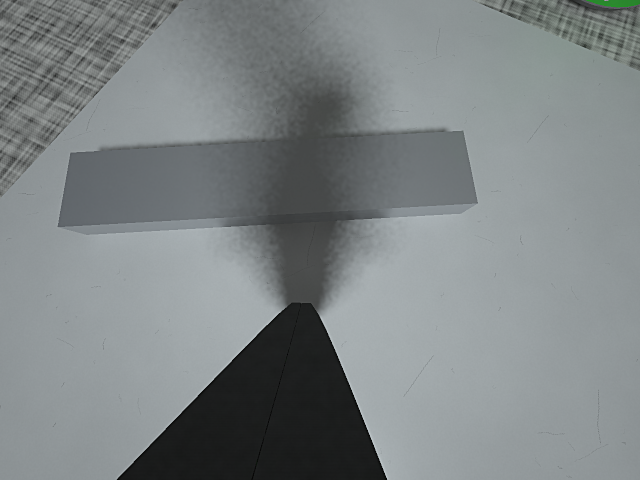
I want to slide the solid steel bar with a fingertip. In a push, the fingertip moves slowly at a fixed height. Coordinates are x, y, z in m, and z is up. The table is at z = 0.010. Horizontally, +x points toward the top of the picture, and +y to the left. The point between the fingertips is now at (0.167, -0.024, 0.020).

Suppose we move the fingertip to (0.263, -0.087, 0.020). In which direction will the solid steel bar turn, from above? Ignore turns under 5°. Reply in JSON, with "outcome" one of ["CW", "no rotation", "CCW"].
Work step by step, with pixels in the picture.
The push goes from (301, 319) to (418, 139).
In the picture, it goes mostly up.
The center of mass is at (270, 183).
The push's line passes right of the center of mass.
Pushing up, right of the center of mass, turns it counterclockwise.
Answer: {"outcome": "CCW"}

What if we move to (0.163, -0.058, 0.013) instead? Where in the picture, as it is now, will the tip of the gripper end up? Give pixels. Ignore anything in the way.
(371, 327)

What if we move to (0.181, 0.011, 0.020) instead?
(231, 290)
